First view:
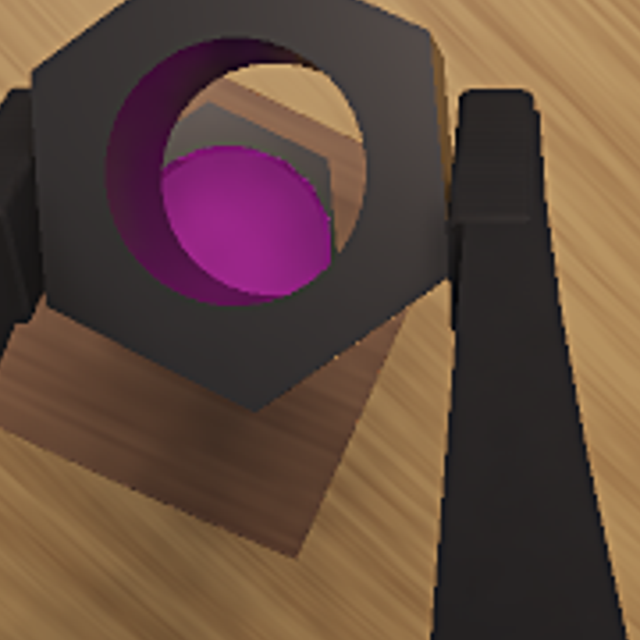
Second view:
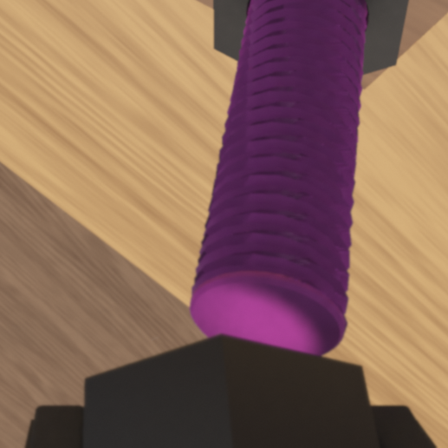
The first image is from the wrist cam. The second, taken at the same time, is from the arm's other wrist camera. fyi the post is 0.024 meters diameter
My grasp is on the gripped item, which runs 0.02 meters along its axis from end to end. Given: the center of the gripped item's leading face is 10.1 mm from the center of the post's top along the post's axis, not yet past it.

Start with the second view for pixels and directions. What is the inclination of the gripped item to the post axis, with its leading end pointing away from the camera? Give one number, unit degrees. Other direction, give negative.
-1
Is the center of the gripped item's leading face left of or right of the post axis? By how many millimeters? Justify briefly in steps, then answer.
Leading end at x=221, y=404, post at x=264, y=324
Gap along the axis ≈ 10.1 mm
Pushed straight on, it lands at x=231, y=343
Its miss has a component of 30.2 px left
Scale that way ≈ 6.68 px/mm
Offset = 30.2 / 6.68 = 4.5 mm
So: Left, 4.5 mm
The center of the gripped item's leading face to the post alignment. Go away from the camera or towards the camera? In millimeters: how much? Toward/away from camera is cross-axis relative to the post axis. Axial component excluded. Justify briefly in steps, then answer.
Leading end at x=221, y=404, post at x=264, y=324
Gap along the axis ≈ 10.1 mm
Pushed straight on, it lands at x=231, y=343
Its miss has a component of 25.1 px away from the camera
Scale that way ≈ 3.34 px/mm
Offset = 25.1 / 3.34 = 7.5 mm
So: Towards, 7.5 mm
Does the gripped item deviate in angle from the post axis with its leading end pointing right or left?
Left
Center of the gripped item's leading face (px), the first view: x=273, y=179
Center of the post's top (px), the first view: x=231, y=248
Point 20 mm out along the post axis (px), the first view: x=236, y=254
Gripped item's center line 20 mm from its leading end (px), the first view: x=233, y=171
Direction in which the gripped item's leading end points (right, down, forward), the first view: [-0.01, 0.11, 0.99]
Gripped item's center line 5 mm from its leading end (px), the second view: x=224, y=437
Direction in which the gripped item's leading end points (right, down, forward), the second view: [0.00, -0.74, 0.67]
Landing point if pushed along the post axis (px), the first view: x=268, y=180
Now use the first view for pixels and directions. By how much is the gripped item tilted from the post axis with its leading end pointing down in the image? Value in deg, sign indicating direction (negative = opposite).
+1
